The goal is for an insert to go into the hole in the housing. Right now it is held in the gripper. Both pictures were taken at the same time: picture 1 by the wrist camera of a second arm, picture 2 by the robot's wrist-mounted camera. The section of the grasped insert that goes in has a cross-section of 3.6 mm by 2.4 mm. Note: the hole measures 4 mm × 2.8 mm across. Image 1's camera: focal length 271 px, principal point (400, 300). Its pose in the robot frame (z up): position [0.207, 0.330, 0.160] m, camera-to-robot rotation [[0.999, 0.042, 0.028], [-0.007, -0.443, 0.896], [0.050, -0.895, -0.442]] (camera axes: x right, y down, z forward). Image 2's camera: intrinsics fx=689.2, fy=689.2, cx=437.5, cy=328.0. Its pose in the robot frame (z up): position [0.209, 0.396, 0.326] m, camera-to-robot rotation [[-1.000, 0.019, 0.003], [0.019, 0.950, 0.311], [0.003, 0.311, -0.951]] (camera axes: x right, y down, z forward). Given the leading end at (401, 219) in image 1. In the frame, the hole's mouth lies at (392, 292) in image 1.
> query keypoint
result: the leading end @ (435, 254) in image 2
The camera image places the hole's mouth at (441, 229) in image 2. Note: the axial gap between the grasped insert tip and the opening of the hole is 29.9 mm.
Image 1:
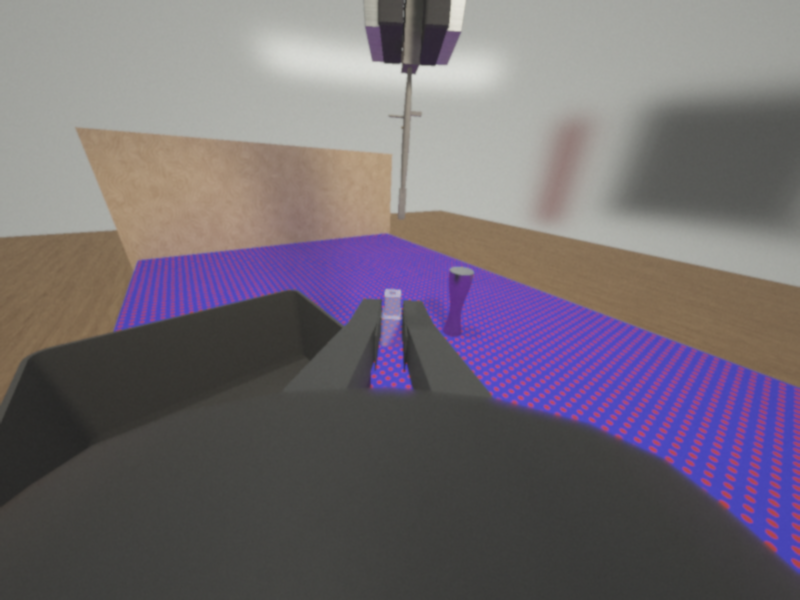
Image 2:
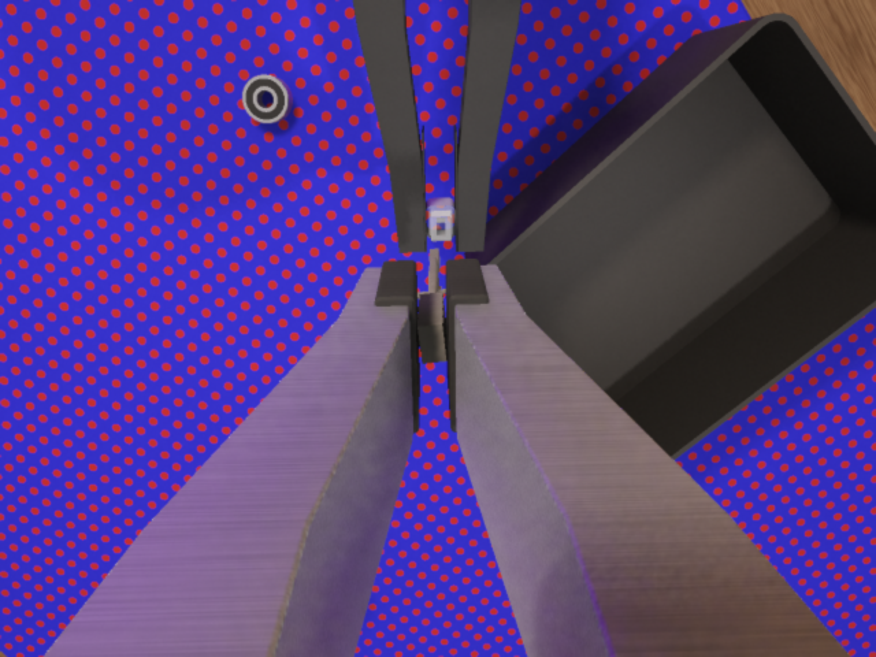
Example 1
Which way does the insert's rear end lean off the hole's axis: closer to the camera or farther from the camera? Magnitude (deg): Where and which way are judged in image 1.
0.0°

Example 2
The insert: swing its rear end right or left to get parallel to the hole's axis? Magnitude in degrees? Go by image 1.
Left, 0.7°

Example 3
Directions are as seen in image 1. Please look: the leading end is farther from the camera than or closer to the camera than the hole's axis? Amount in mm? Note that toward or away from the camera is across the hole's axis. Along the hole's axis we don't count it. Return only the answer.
Closer, 0.1 mm

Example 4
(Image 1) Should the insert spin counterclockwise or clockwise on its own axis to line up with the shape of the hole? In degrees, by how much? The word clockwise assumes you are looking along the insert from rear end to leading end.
Unclear from this view: somewhere between 18.0° clockwise and 11.0° counterclockwise. I'd look again from closer, or from another side.

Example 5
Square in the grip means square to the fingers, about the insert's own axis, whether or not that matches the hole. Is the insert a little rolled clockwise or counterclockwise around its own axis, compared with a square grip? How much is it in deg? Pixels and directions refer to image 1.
Unclear from this view: probably between 13.0° clockwise and 15.0° counterclockwise. A closer look or another angle would help.
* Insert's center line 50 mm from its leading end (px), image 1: (410, 49)
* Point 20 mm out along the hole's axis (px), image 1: (394, 245)
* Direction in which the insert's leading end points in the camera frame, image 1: [-0.06, 0.92, 0.39]
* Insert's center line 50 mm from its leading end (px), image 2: (432, 319)
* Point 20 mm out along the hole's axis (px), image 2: (442, 245)
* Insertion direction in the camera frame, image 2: [-0.01, -0.36, 0.93]
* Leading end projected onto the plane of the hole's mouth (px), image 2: (434, 229)
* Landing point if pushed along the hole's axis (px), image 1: (397, 292)
